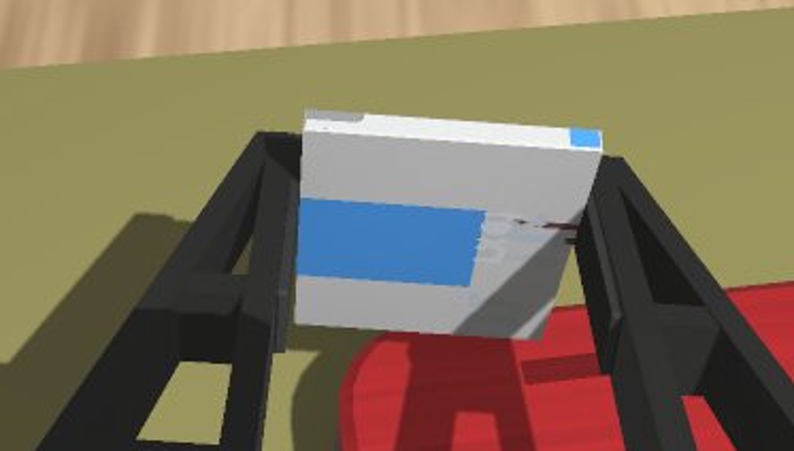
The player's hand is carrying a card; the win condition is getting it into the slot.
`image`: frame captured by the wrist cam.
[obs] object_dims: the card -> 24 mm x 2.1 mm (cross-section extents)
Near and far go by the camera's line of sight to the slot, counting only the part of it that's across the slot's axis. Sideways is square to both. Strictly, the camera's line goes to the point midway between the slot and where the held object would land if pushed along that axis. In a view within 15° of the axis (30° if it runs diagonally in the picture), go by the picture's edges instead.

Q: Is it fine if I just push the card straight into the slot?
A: No. Roll the card 11° counterclockwise, as seen from its back end. Move the card 22 mm right and 10 mm away from the camera. Then push it straight in.
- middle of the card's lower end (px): [418, 323]
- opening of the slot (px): [636, 359]
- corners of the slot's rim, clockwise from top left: [519, 361], [742, 335], [751, 358], [525, 385]
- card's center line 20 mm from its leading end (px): [438, 211]
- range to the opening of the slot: 14.7 cm
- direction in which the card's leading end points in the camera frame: [-0.06, 0.69, 0.72]
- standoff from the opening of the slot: 10 mm
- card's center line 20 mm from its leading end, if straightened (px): [437, 210]
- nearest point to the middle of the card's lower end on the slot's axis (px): [656, 311]
